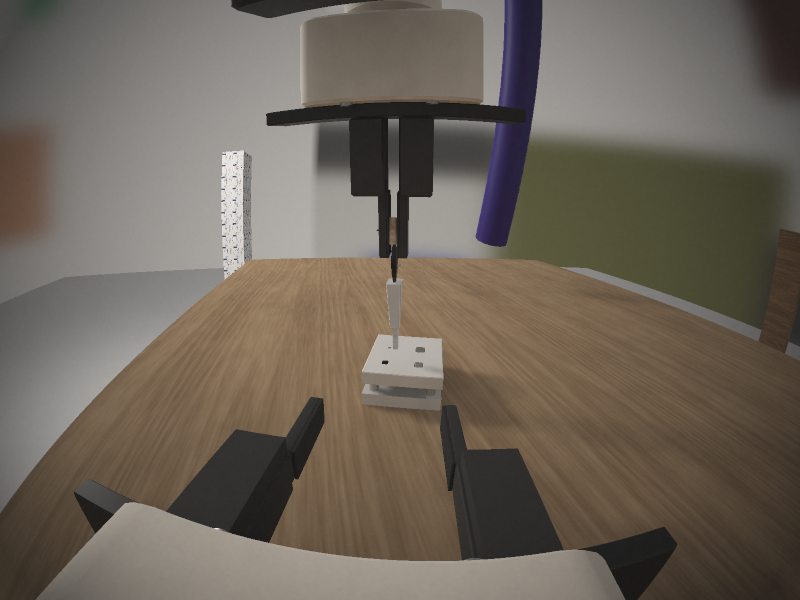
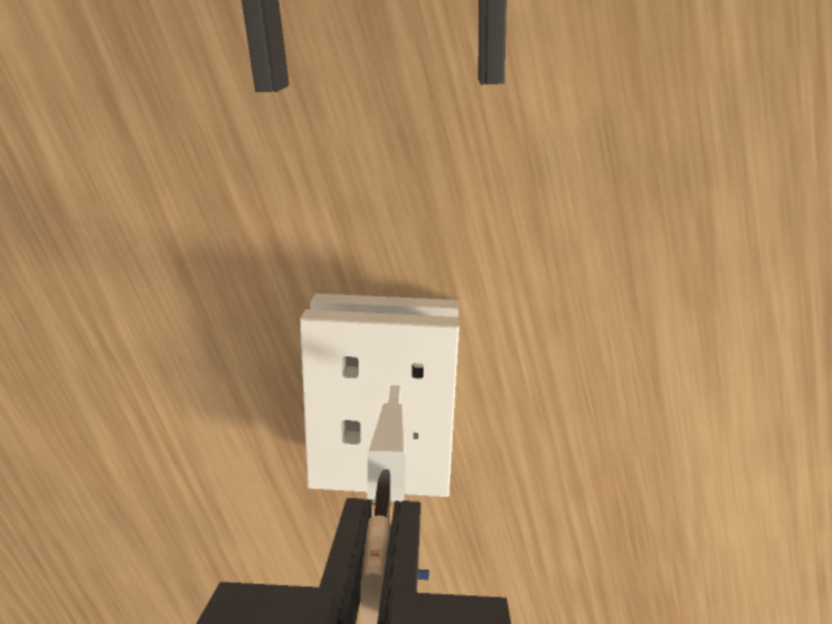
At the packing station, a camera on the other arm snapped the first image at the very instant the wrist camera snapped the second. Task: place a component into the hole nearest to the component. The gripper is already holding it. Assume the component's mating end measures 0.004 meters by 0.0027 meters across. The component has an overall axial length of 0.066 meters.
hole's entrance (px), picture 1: [385, 362]
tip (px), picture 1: [395, 347]
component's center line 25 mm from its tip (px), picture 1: [395, 301]
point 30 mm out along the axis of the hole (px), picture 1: [386, 307]
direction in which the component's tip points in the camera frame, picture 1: [0.01, 0.96, 0.30]
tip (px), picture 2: [395, 392]
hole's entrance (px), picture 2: [417, 370]
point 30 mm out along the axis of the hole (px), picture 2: [409, 435]
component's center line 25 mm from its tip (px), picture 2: [389, 447]
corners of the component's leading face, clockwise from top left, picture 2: [390, 384], [400, 385], [400, 399], [389, 399]
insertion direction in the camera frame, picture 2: [0.06, -0.37, 0.93]
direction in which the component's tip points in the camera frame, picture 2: [0.02, -0.34, 0.94]
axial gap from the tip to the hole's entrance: 8 mm
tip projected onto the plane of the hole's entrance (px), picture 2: [398, 377]
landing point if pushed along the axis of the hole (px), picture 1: [395, 361]
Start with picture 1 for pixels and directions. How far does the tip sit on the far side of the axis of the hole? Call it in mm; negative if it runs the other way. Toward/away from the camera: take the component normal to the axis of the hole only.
2
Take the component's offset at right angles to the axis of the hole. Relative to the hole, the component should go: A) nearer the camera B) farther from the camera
A
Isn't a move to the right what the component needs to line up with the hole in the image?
No
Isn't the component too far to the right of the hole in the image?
Yes
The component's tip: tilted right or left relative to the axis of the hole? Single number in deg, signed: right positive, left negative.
2
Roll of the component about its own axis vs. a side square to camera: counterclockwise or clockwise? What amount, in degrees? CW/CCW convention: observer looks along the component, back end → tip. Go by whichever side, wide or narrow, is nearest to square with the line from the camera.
Unclear from this view: somewhere between 26 degrees clockwise and 35 degrees counterclockwise. A closer look or another angle would help.
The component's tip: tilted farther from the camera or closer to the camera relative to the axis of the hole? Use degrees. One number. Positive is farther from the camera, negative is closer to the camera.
2
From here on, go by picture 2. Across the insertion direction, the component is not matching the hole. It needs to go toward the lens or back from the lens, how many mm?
Toward the lens, 3 mm.
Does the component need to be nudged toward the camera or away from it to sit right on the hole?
Toward it
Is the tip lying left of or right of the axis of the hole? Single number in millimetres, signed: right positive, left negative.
-5
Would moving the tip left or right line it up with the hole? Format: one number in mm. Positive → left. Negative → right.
-5
